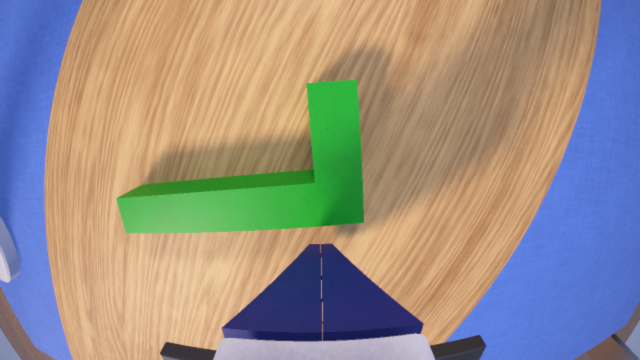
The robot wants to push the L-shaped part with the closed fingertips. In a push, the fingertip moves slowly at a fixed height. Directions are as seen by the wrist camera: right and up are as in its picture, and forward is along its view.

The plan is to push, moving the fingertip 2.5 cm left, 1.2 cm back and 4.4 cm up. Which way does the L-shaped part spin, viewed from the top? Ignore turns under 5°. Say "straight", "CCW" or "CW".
CCW

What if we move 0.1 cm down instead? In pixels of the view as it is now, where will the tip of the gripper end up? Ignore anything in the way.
(321, 260)

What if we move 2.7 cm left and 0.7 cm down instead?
(268, 271)
